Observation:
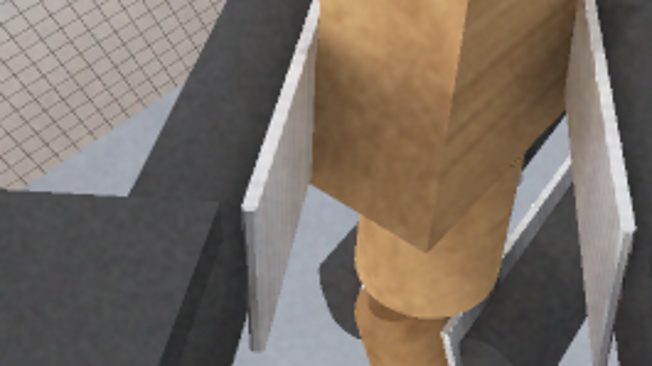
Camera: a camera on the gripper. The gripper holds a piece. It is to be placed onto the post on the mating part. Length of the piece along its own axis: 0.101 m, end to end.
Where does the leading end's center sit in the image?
(427, 259)
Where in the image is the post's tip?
(399, 293)
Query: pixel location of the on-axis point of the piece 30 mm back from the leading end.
(460, 61)
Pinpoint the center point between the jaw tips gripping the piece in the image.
(455, 29)
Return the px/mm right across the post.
8.1
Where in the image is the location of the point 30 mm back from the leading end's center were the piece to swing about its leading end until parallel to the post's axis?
(383, 75)
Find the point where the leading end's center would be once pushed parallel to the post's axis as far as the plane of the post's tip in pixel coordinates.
(435, 291)
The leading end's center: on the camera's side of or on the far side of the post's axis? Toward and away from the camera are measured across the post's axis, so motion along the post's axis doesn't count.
Camera's side
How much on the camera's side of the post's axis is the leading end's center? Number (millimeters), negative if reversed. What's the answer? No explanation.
1.5
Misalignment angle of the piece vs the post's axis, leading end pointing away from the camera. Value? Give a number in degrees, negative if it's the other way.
0
